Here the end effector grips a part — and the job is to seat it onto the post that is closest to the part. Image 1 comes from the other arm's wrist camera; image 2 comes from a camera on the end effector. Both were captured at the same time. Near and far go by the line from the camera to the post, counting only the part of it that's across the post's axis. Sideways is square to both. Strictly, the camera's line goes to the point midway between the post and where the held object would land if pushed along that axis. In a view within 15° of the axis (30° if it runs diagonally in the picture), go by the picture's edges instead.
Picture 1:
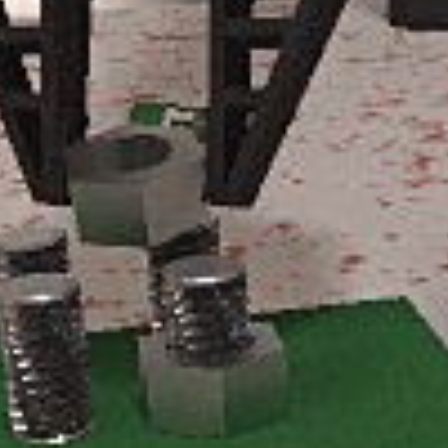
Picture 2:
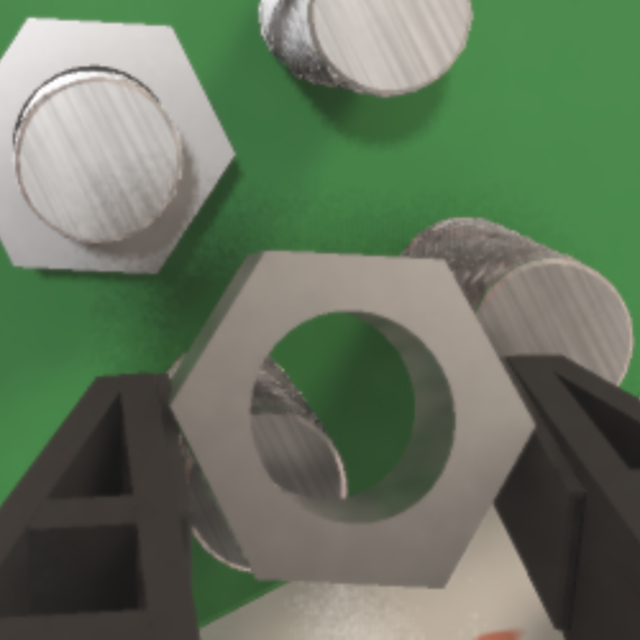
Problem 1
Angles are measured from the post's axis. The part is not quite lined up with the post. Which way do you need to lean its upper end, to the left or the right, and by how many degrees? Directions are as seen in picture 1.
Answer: To the right, 3°
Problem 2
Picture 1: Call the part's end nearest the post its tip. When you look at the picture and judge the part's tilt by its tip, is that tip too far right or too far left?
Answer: The tip is too far right.
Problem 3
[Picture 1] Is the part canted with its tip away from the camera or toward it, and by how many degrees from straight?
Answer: Tip away from the camera, 11°
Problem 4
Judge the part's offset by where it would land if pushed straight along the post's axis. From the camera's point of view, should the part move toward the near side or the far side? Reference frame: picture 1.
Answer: Toward the far side.
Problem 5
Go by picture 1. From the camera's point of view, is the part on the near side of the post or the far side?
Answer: The near side.
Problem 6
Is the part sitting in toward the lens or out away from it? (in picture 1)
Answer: in
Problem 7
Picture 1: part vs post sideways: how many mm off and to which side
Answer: 5.9 mm, left
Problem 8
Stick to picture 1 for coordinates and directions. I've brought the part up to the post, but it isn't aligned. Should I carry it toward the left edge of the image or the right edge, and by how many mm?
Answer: The right edge, 5.9 mm
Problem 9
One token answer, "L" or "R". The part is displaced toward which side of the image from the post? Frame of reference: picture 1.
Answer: L
